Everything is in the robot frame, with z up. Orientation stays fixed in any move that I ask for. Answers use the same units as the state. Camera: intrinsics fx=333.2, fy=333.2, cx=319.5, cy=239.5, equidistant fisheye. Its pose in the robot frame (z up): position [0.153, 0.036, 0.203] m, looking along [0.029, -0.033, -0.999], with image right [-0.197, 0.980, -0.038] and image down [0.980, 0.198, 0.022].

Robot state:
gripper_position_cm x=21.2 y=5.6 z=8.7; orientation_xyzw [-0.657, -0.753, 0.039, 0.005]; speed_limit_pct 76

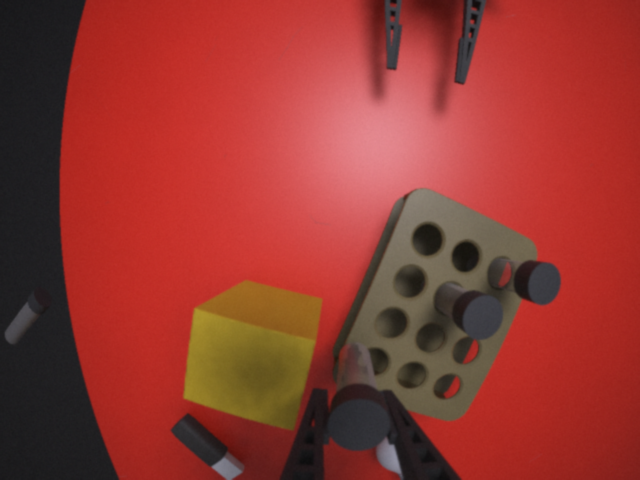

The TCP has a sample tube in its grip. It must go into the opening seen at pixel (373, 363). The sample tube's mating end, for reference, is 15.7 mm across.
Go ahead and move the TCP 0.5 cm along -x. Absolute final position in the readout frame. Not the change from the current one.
x=20.7 y=5.6 z=8.7
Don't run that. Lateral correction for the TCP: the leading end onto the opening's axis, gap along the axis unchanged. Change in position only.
x=0.3 y=1.1 z=0.0
